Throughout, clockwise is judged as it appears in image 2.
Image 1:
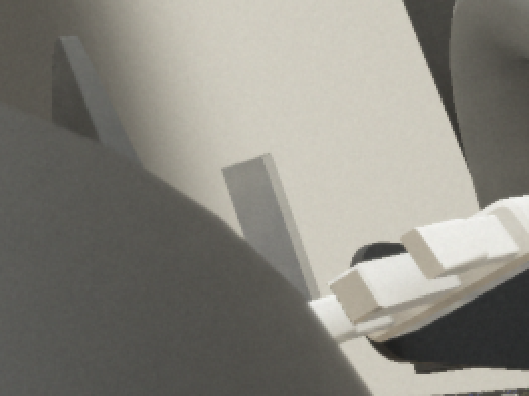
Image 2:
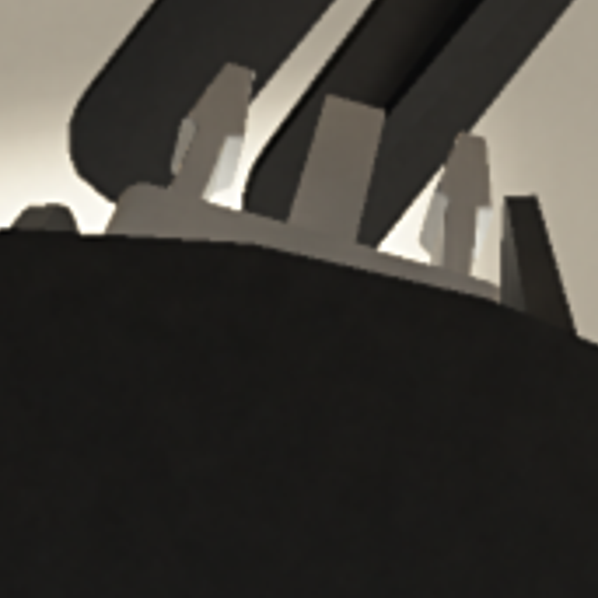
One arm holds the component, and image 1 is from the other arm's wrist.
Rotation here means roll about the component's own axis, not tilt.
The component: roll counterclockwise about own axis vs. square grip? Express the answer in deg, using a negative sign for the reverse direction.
-17
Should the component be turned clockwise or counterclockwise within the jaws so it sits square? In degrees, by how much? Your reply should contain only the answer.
Counterclockwise, 17°
